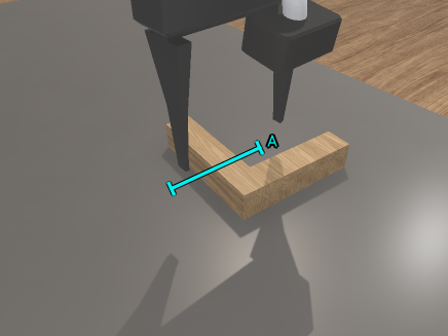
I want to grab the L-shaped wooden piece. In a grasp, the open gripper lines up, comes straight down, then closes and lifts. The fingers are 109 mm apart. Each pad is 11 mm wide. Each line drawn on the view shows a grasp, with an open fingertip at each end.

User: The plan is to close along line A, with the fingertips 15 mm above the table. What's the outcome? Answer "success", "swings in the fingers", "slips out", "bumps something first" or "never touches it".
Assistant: success
